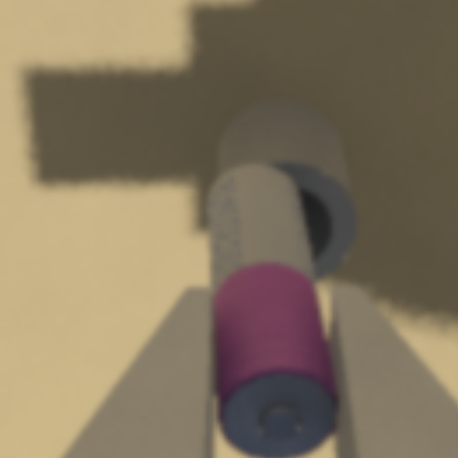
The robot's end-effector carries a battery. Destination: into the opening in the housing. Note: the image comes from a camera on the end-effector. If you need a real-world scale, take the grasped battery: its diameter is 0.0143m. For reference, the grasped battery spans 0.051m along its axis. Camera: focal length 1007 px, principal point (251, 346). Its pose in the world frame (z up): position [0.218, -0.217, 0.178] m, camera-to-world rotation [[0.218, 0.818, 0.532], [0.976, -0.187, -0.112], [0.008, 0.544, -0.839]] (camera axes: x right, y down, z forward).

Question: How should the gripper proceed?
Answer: Swing the battery's rear end 3 degrees to the left and 4 degrees toward the viewer, pivoting on its leading end. Move the battery 5.0 mm to the right and 7.4 mm away from the viewer. Then guide it straight in.
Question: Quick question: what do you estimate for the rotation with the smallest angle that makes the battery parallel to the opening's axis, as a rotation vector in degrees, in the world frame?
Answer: [2, -4, 0]
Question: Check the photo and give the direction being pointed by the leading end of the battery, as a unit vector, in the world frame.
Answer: [-0.08, -0.04, -1.00]
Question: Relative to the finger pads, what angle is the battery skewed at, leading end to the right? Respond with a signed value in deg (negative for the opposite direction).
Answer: -3
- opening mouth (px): (286, 229)
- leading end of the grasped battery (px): (253, 205)
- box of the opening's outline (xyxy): [239, 185, 332, 270]
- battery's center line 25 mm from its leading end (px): (264, 296)
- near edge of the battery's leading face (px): (250, 163)
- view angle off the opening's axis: 26 degrees
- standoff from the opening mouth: 6.2 mm
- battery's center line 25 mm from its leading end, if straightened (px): (254, 285)
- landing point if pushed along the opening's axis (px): (252, 188)
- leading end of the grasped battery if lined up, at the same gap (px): (287, 246)
